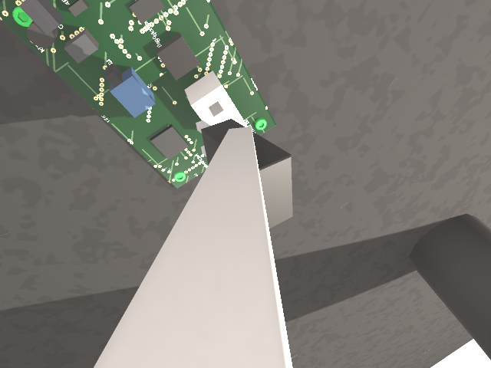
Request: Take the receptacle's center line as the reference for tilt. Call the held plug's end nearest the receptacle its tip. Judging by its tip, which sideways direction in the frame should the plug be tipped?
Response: Right

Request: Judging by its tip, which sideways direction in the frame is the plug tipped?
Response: Left

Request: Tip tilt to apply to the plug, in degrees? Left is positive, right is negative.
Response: -16.0°

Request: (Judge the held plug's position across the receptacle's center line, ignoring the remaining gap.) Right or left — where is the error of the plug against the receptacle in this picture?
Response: Left

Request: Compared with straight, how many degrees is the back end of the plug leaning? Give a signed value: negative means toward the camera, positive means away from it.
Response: -2.5°

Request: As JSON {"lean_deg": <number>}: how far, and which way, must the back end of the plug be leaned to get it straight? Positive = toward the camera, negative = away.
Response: {"lean_deg": -2.5}

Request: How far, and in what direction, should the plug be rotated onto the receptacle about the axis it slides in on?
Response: 24.3 degrees counterclockwise
